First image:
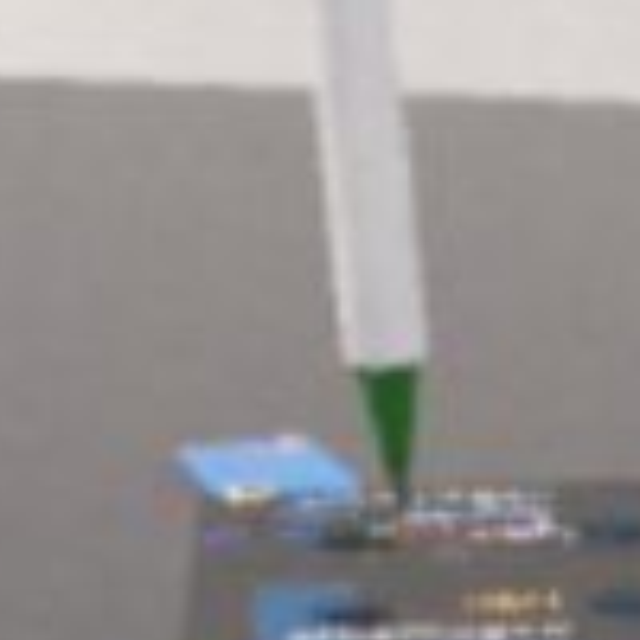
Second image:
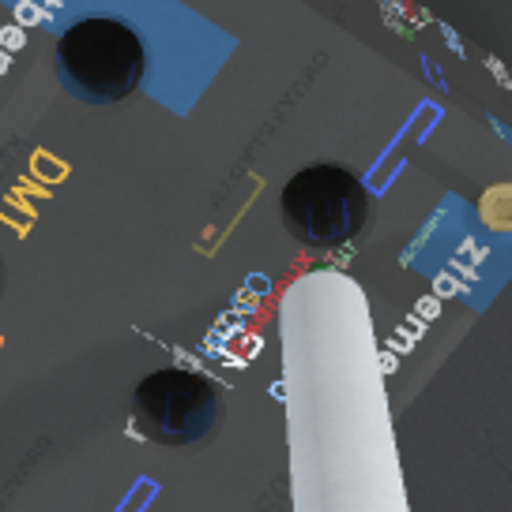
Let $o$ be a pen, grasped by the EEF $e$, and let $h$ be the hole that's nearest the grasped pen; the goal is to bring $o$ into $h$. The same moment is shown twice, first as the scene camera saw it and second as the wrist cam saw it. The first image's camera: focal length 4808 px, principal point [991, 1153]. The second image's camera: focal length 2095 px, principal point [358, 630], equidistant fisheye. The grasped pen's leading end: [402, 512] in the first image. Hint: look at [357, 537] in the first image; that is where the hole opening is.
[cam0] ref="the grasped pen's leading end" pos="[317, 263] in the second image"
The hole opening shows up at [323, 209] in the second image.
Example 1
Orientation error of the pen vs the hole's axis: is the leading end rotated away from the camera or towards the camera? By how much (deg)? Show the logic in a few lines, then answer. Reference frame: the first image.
If it were straight, the pen would be seen about 75° from end-on
It's seen about 74° from end-on
Its back end leans 75 - 74 = 1° towards the camera, so its leading end points away from the camera
Answer: 1° away
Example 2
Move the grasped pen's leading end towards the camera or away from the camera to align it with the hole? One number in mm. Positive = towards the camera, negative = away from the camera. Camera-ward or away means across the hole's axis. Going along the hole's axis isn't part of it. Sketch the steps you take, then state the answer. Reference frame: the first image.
The first image: leading end at [402, 512], hole at [357, 537]
The second image: leading end at [317, 263], hole at [323, 209]
Let g be the gap along the axis, d the offset away from the first image's camera, and s the offset to the right in the first image
s ≈ 4.7 mm
In the first image it looks 2.4 mm out along the axis: 0.97 g + 0.26 d = 2.4
In the second image it looks -1.1 mm across the axis (right is positive): 0.77 d - 0.64 s = -1.1
Solving: g = 1.8 mm, d = 2.5 mm
Answer: 2.5
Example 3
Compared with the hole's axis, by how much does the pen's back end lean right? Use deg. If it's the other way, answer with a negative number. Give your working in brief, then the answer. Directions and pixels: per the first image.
Leading end at [402, 512]
50 mm back along its center line: [350, 14]
If it were straight, that would be at [376, 11]
The difference has a component of 26.7 px left
At about 10.36 px/mm, that's 26.7 / 10.36 = 2.6 mm
Its back end leans asin(2.6 / 50) = 3° that way, so its leading end points right
Answer: -3
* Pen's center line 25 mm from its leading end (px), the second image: [327, 342]
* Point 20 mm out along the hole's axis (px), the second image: [329, 276]
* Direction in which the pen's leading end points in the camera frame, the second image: [-0.06, -0.45, 0.89]
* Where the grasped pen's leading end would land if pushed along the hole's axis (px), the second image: [316, 257]
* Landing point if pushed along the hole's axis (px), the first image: [403, 530]
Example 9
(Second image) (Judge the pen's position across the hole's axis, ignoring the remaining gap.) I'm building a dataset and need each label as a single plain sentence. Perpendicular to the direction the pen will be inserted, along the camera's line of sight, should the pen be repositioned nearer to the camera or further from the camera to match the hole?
It should be repositioned nearer to the camera.
